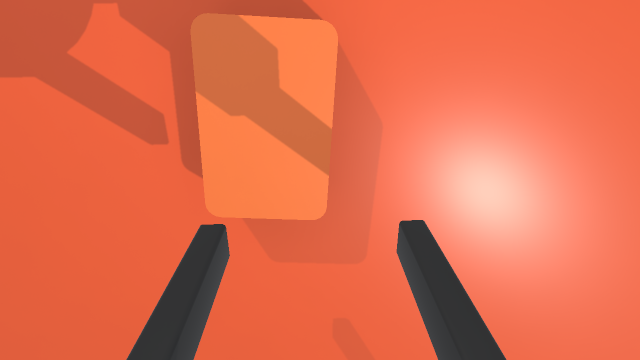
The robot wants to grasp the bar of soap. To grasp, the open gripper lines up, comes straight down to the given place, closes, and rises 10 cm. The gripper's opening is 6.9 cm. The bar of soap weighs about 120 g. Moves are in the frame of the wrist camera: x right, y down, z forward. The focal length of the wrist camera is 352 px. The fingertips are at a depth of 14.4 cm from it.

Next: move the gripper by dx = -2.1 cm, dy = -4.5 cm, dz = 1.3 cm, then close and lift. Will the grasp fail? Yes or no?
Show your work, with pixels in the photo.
Open fingertips: (188, 133) and (344, 131)
Their height above the table: 3.0 cm
Way in: clear.
Between the pads: nothing. They close 0.2 cm short of it.
Answer: Yes

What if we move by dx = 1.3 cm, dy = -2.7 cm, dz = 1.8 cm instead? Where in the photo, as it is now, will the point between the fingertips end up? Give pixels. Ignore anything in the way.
(341, 174)

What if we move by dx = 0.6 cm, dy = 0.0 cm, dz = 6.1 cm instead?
(325, 220)

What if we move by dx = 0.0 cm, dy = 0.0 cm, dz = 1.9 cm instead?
(314, 231)
